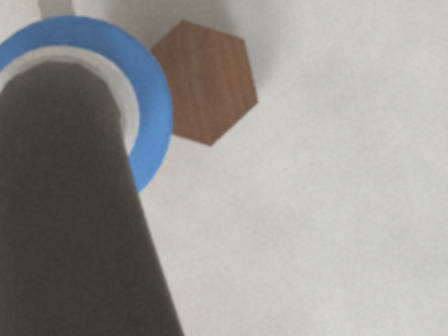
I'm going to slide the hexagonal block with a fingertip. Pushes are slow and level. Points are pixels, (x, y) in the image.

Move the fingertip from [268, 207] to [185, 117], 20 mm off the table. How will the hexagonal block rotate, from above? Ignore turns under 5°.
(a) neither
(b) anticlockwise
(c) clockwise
c
